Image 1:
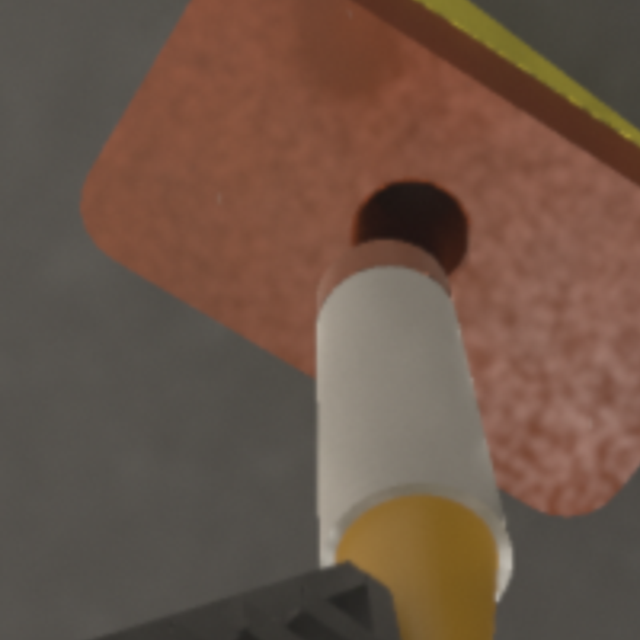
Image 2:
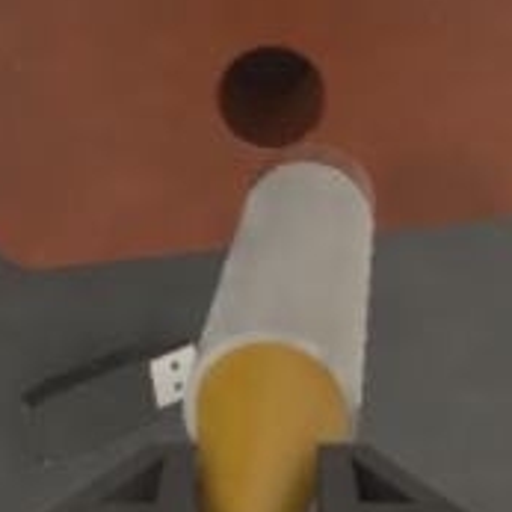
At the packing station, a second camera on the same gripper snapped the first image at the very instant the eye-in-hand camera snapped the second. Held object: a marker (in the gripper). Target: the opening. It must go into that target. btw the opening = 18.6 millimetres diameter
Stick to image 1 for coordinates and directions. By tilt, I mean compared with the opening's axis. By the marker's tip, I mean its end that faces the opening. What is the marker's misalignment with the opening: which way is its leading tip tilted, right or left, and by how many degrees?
Left, 6 degrees
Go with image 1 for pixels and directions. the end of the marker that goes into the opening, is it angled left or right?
left
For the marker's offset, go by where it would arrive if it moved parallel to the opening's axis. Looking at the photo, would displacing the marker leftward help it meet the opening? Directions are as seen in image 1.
No
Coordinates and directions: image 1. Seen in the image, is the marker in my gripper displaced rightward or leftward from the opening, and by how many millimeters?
Leftward, 3.1 mm
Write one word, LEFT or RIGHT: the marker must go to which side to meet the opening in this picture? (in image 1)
RIGHT
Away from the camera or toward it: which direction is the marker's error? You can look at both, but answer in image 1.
Toward the camera.
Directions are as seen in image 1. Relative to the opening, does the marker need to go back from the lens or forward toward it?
Back from the lens, 5.3 mm.
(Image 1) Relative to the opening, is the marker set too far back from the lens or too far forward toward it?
Too far forward toward the lens, 5.3 mm.
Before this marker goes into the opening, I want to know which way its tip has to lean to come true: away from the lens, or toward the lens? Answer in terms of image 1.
Away from the lens
